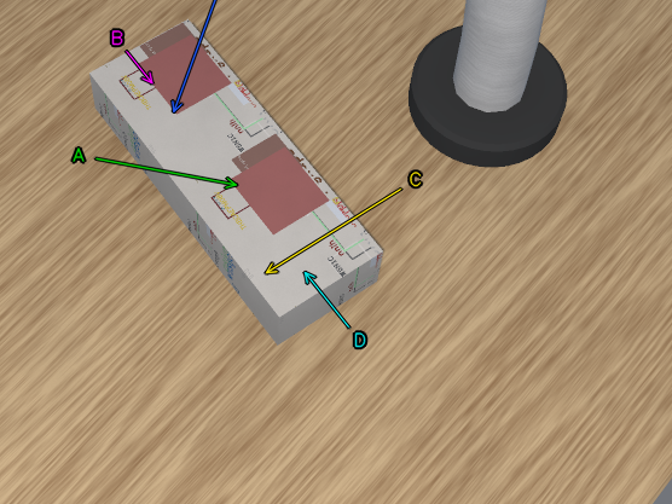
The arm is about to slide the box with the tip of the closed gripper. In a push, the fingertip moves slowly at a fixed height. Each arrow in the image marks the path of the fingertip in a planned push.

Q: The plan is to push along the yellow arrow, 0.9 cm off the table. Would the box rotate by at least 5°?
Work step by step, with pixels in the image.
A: The push goes from (401, 188) to (266, 272).
In the image, it goes mostly left.
The center of mass is at (231, 175). Projected to the push's height, it's at (231, 183).
The push's line passes below the center of mass.
Pushing left, below the center of mass, turns it clockwise.
Answer: Yes
